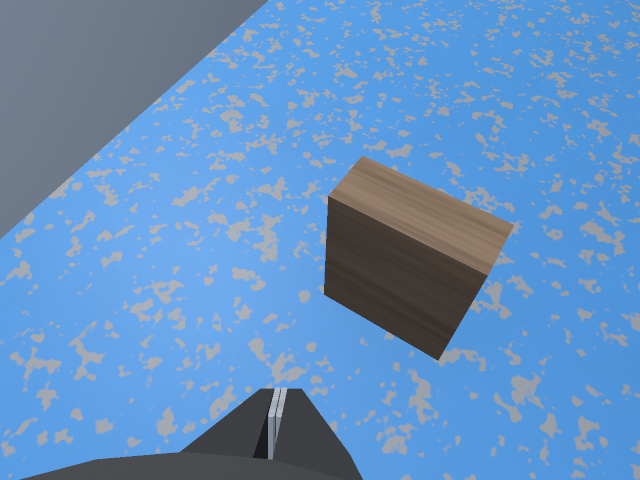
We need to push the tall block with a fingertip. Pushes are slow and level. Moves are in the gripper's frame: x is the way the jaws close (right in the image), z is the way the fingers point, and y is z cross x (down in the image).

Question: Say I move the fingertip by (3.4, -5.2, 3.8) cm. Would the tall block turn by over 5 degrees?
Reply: Yes
